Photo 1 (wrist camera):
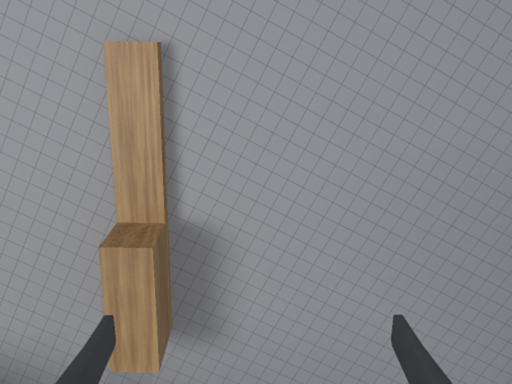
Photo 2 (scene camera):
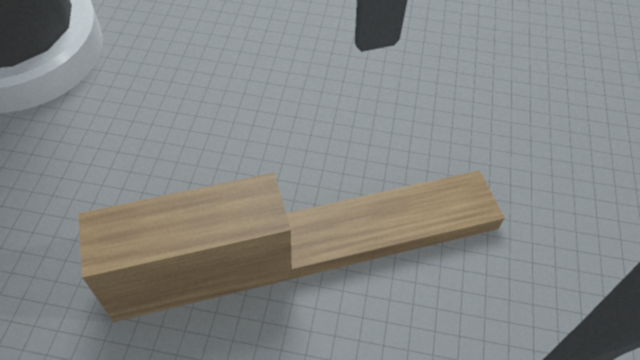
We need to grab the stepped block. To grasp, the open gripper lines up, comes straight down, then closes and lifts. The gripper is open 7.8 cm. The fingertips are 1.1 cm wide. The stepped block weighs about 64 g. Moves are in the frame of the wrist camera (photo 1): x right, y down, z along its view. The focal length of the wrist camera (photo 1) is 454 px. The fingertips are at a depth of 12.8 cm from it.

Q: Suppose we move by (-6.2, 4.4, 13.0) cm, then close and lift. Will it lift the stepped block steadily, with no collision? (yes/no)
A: yes

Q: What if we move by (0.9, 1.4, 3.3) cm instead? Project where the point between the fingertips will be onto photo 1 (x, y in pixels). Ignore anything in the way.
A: (280, 339)

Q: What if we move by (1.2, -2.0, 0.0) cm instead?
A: (297, 258)

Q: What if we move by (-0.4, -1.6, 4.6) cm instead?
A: (243, 251)

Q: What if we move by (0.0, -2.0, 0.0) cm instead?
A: (253, 256)

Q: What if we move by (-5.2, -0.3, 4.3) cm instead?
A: (115, 287)

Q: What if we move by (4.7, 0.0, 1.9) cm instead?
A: (399, 310)
